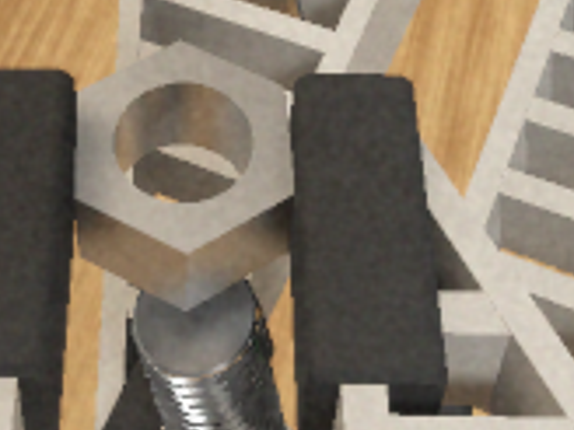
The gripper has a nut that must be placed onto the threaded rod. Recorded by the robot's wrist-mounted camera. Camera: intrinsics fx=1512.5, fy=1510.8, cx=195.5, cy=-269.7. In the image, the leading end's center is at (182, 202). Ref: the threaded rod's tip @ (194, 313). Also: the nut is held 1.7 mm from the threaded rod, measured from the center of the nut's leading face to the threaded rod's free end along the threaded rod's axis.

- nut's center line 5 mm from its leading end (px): (183, 157)
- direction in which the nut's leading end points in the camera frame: [-0.02, 0.75, 0.66]
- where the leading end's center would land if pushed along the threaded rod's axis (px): (186, 217)
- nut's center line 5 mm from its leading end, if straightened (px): (170, 158)
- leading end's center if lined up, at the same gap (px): (190, 299)
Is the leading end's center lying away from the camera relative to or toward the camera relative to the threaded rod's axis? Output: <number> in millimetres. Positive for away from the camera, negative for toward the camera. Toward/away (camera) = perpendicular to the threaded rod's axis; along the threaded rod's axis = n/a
6.4
